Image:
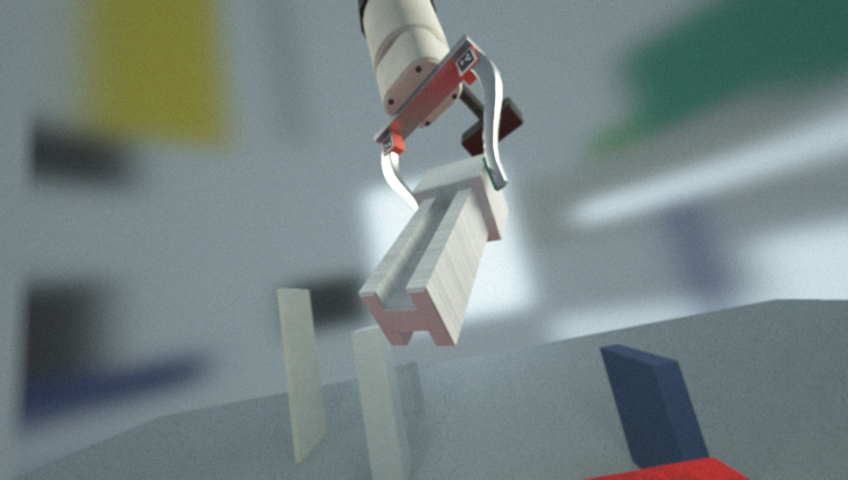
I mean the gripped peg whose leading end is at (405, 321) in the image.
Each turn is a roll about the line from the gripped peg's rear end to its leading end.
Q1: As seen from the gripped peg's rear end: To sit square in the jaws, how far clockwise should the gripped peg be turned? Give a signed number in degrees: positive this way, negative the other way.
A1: +21.7
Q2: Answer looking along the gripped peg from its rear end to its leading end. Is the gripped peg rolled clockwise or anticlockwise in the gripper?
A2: Anticlockwise
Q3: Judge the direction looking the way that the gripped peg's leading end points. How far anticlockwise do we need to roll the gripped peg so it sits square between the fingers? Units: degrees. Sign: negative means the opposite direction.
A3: -21.7
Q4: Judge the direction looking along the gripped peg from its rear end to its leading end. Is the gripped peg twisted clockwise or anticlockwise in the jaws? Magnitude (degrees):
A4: 21.7 deg anticlockwise
